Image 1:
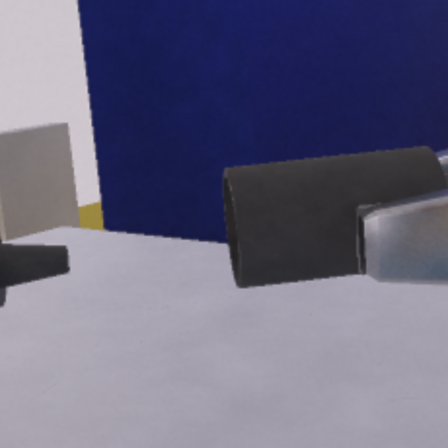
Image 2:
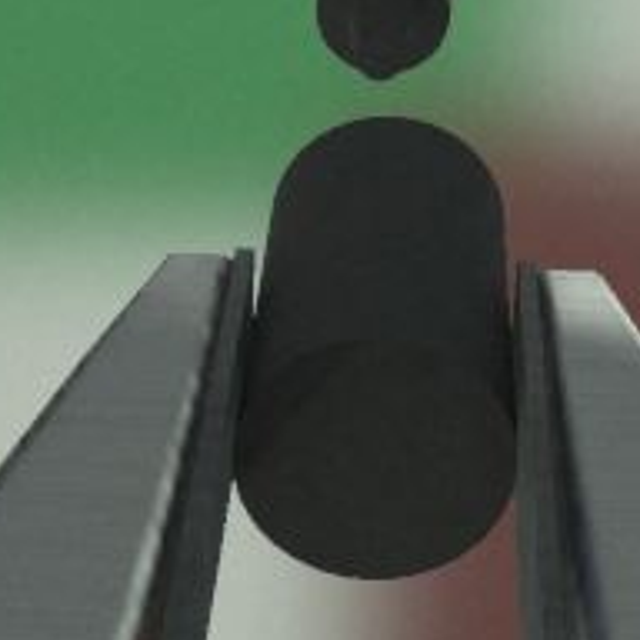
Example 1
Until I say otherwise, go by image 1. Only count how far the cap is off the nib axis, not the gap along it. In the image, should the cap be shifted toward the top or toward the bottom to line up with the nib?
Toward the bottom

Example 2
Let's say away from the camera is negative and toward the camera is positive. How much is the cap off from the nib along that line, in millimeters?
+2 mm
